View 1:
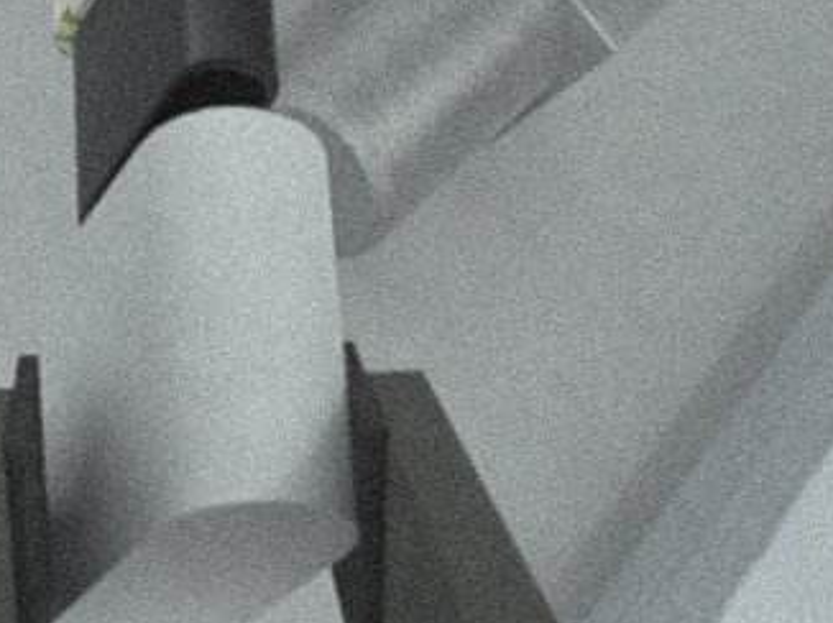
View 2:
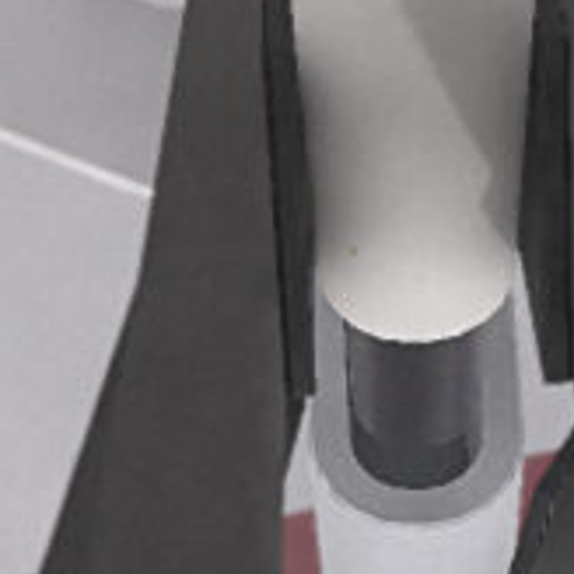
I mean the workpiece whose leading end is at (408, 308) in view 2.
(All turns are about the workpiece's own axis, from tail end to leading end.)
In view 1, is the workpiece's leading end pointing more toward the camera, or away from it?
Away
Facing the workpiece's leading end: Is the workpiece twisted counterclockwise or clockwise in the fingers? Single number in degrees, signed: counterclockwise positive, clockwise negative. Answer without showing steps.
25.3
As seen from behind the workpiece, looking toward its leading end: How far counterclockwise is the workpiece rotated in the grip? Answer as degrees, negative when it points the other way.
-25.3
